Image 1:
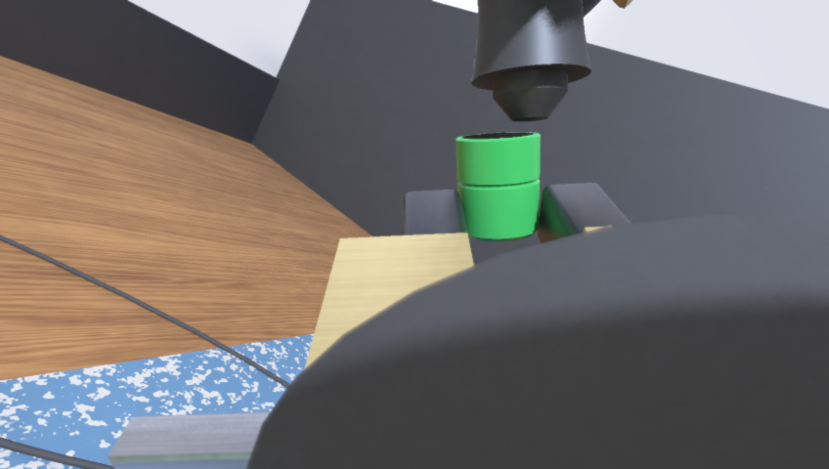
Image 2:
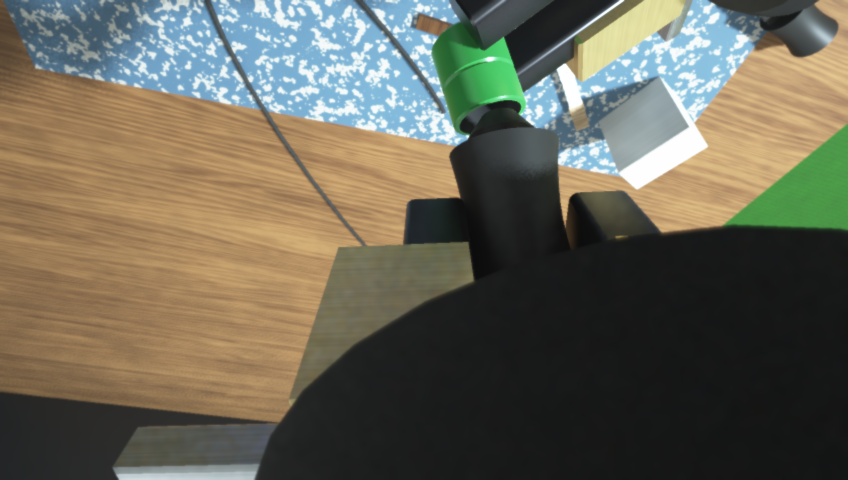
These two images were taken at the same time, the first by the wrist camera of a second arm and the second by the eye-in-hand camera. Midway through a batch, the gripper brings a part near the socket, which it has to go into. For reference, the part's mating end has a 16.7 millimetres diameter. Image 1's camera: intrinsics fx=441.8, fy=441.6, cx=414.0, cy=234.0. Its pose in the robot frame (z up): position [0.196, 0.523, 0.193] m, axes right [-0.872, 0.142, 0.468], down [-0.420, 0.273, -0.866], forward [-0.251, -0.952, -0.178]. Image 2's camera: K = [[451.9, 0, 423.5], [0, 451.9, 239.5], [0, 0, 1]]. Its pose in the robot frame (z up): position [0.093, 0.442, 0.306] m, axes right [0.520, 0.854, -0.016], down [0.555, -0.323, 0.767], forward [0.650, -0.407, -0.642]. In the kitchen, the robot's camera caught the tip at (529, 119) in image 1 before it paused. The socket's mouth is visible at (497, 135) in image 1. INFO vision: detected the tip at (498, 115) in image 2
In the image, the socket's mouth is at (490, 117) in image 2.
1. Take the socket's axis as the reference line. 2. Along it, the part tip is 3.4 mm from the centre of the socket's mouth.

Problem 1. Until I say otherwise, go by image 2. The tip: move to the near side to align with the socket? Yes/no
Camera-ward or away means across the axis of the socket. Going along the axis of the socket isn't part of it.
no
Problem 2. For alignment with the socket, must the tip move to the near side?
no
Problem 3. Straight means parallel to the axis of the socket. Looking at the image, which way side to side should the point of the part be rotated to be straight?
Left
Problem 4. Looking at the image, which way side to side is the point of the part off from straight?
Right
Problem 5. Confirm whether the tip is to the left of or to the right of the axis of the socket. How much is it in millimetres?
right, 2 mm
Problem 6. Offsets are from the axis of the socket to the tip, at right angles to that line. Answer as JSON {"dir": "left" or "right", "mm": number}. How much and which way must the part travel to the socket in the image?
{"dir": "left", "mm": 2}
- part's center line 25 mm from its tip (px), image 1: (528, 5)
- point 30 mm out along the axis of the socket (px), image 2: (524, 224)
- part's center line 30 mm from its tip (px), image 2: (514, 234)
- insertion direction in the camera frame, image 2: [-0.26, -0.94, 0.20]
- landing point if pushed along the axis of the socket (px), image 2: (494, 103)
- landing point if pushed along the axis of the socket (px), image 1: (529, 134)
